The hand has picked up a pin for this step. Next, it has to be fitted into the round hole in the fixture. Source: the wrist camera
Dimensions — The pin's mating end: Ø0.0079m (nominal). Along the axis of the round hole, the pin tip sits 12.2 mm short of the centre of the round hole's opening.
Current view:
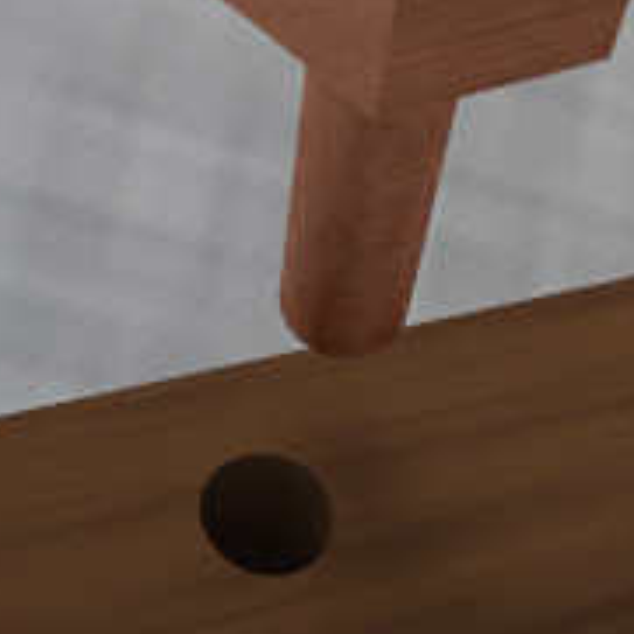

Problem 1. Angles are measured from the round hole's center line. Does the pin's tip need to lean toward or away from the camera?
It needs to lean toward the camera.
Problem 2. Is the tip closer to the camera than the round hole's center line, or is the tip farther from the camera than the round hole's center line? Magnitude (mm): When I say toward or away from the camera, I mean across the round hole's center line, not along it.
farther, 9.2 mm
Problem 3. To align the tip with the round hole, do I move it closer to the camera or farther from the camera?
closer
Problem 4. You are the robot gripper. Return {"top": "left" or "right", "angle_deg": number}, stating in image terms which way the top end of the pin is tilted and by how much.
{"top": "left", "angle_deg": 6}
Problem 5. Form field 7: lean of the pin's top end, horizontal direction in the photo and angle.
Left, 6°
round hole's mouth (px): (267, 514)
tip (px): (344, 299)
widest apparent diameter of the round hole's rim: 137 px
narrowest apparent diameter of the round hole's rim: 119 px
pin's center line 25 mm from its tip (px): (384, 67)
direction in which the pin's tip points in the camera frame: [-0.18, 0.27, 0.94]
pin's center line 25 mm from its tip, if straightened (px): (447, 48)
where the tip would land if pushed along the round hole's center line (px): (305, 394)
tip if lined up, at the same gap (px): (304, 426)
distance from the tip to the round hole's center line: 9.2 mm
